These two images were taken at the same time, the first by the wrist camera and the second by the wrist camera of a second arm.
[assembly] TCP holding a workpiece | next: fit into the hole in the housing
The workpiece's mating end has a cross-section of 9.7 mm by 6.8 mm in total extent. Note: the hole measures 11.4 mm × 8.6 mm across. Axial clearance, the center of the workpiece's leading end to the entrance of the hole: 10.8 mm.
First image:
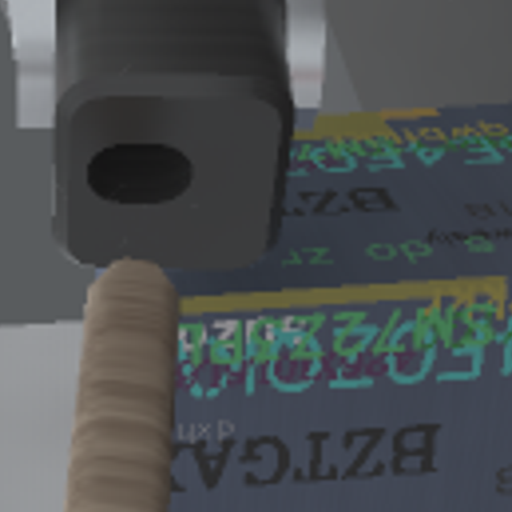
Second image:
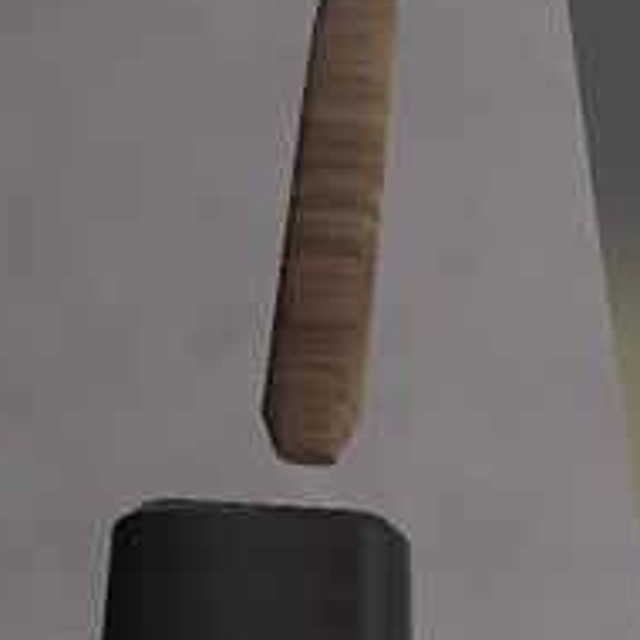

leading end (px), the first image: (135, 274)
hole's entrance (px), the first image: (139, 174)
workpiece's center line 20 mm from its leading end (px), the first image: (124, 409)
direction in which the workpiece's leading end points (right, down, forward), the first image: [0.13, -0.64, 0.76]
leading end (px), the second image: (306, 458)
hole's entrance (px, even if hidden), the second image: (299, 552)
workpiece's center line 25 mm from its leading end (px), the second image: (332, 225)
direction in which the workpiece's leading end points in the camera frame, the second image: [-0.17, 0.83, -0.54]
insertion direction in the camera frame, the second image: [-0.08, 0.79, -0.60]
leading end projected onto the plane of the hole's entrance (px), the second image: (303, 570)
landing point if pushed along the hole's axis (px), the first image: (132, 204)

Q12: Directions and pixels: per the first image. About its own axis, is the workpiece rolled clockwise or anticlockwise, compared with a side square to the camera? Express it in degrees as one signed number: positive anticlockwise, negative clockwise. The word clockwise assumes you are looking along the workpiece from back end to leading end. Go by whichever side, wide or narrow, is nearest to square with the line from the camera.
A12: -5

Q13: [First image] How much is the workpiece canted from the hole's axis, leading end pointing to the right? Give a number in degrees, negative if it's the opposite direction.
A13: 5

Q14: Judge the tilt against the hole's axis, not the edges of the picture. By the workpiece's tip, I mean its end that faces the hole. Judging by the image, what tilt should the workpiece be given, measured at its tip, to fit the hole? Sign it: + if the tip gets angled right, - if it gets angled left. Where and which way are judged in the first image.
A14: -5°

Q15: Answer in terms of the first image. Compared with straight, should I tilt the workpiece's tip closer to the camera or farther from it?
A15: Closer to the camera.

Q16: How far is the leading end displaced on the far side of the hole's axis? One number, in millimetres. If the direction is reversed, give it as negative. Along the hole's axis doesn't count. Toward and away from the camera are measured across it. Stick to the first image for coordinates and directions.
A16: 4

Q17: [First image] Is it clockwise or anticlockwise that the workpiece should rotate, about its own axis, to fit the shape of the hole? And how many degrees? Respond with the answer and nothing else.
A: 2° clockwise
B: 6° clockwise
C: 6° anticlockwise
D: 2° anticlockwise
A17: C
